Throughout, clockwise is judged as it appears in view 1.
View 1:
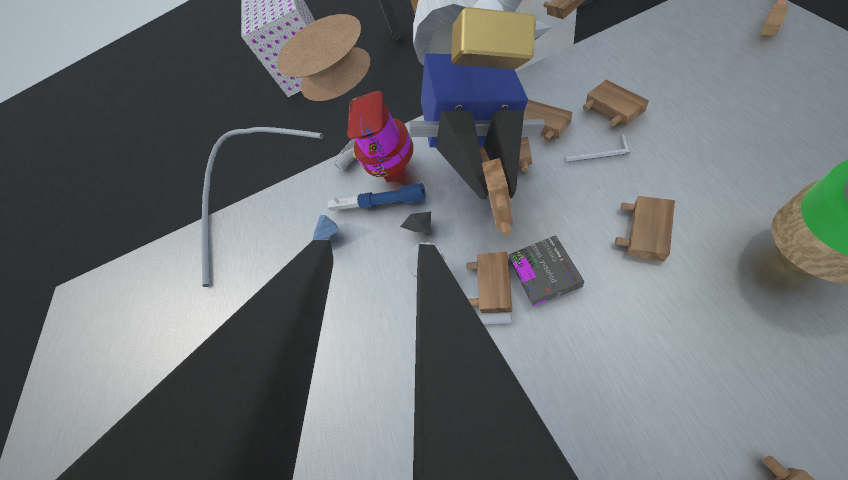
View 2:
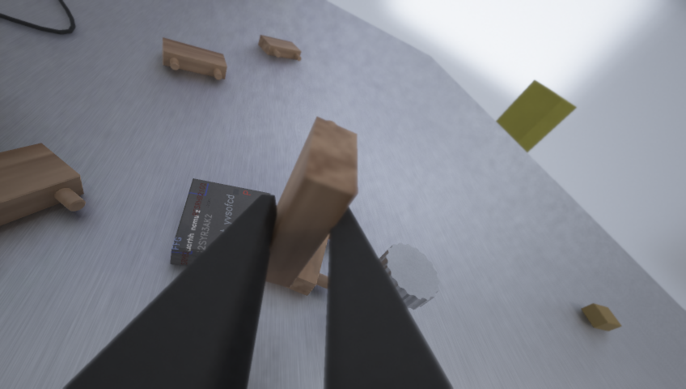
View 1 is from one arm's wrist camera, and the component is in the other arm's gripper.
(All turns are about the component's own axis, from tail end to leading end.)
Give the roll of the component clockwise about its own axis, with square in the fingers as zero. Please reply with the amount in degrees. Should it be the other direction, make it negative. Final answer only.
-21.8
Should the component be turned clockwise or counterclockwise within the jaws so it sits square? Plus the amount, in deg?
clockwise, 21.8 degrees
